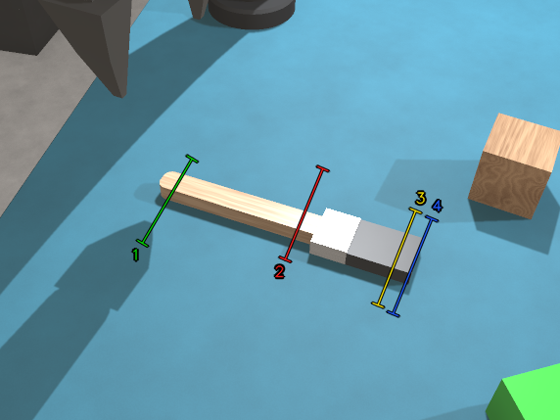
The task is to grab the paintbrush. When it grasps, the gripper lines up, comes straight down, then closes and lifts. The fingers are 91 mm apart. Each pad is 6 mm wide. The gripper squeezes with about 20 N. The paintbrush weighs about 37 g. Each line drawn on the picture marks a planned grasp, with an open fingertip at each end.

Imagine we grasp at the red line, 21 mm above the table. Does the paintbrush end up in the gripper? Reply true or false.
false
